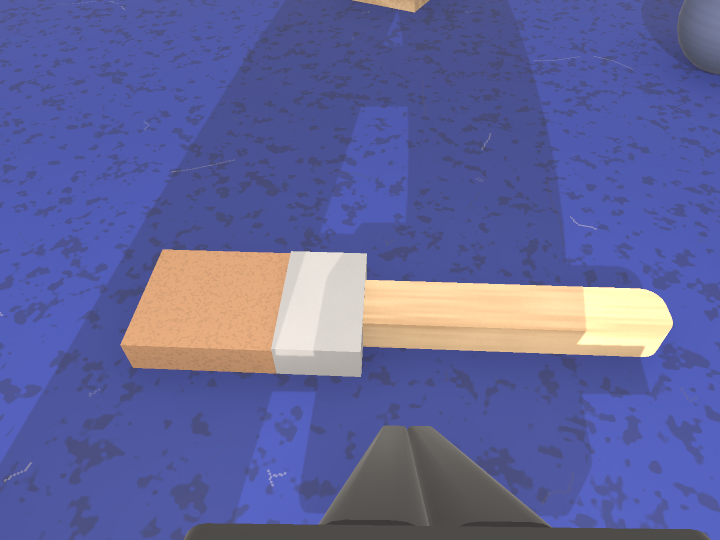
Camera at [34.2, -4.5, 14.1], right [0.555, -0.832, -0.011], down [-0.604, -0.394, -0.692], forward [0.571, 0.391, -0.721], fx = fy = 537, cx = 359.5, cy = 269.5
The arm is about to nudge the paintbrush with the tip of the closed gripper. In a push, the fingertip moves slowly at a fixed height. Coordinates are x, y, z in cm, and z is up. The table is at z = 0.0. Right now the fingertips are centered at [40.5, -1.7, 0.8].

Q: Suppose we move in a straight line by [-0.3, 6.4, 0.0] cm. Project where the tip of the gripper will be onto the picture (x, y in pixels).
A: [224, 333]

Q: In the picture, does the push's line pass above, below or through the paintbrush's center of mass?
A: Below it

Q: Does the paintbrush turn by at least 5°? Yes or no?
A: Yes
